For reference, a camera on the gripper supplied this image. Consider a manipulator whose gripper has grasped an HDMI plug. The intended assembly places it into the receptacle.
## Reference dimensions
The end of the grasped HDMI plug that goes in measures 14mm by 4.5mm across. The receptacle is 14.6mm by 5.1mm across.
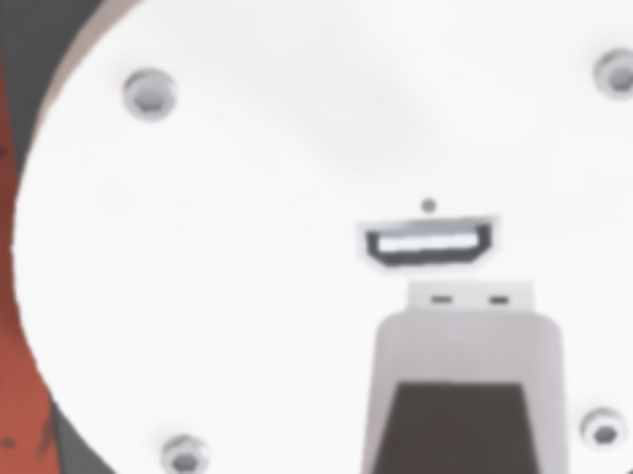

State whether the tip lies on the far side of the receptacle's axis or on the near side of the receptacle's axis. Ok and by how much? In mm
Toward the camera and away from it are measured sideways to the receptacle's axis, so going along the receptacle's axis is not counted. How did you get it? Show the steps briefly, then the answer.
Tip at (470, 295), receptacle at (429, 246)
Gap along the axis ≈ 9.9 mm
Pushed straight in, it lands at (461, 251)
Its miss has a component of 11.7 px to the far side
Scale that way ≈ 7.55 px/mm
Offset = 11.7 / 7.55 = 1.5 mm
Answer: 1.5 mm to the far side

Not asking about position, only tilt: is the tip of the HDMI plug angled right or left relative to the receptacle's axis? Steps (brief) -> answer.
Tip at (470, 295)
10 mm back along its center line: (469, 348)
If it were straight, that would be at (481, 343)
The difference has a component of 12.9 px left
At about 9.51 px/mm, that's 12.9 / 9.51 = 1.4 mm
Its tail end leans asin(1.4 / 10) = 8° that way, so its tip points right
Answer: right

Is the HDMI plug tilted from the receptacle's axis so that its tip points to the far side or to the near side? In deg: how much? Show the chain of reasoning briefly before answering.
If it were straight, the HDMI plug would be seen about 31° from end-on
It's seen about 34° from end-on
Its tail end leans 34 - 31 = 3° to the far side, so its tip points to the near side
Answer: 3° to the near side

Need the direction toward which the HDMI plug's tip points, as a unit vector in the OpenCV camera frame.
[0.01, -0.52, 0.85]
